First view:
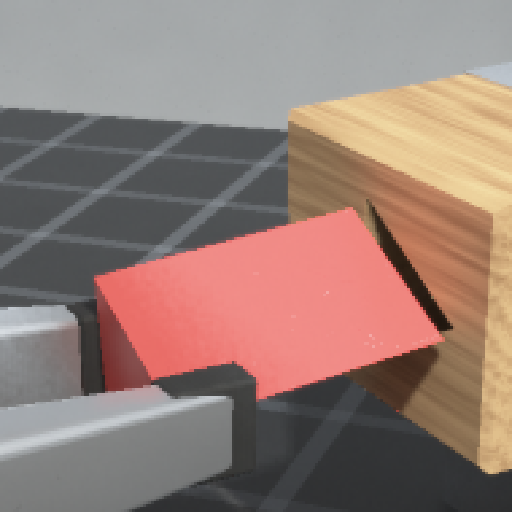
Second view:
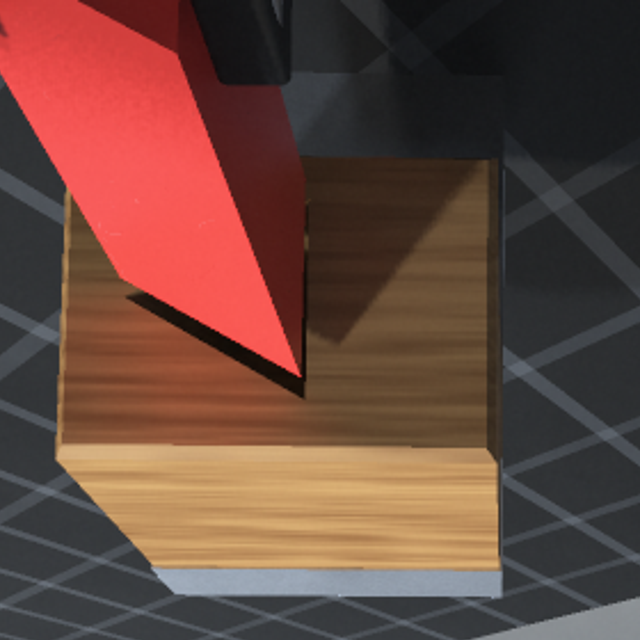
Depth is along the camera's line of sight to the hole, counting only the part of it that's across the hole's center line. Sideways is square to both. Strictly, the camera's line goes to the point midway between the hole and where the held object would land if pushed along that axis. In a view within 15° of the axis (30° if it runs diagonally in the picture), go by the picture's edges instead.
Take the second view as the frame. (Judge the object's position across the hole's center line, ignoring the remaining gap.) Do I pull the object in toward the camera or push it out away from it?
Pull it in toward the camera, 1.6 mm.
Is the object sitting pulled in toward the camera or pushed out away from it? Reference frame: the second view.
Pushed out away from the camera, 1.6 mm.
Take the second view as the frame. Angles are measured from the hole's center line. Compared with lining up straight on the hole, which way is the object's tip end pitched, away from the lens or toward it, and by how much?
Toward the lens, 2°
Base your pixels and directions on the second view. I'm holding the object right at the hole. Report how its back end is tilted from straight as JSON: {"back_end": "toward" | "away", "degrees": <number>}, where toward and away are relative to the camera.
{"back_end": "away", "degrees": 2}
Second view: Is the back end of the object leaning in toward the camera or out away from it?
away
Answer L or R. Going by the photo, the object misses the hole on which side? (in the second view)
R
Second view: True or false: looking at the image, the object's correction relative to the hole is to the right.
False
